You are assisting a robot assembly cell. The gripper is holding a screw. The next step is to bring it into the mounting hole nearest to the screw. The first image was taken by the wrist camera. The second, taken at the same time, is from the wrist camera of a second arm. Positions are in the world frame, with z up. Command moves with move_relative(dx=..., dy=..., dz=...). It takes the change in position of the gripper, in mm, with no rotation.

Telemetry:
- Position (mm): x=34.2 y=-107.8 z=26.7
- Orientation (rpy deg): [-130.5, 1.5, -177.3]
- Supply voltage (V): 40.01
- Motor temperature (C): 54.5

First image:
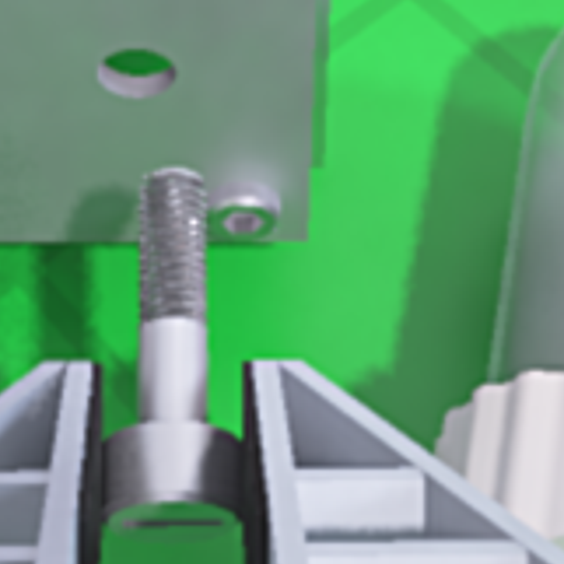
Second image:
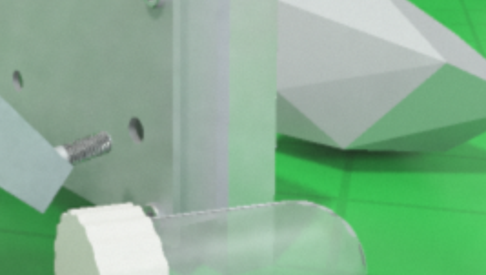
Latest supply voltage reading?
40.01 V
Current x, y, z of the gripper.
x=34.2 y=-107.8 z=26.7
